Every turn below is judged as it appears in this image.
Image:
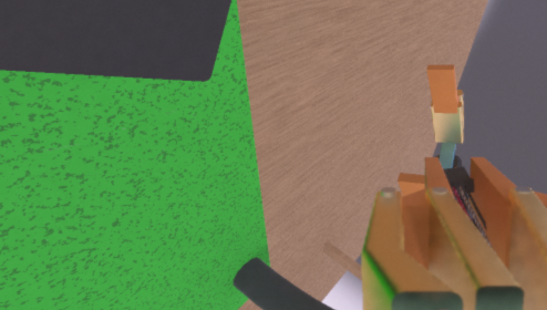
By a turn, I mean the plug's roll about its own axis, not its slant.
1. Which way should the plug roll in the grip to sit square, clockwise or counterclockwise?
clockwise
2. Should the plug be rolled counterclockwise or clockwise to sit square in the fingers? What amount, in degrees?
clockwise, 8°
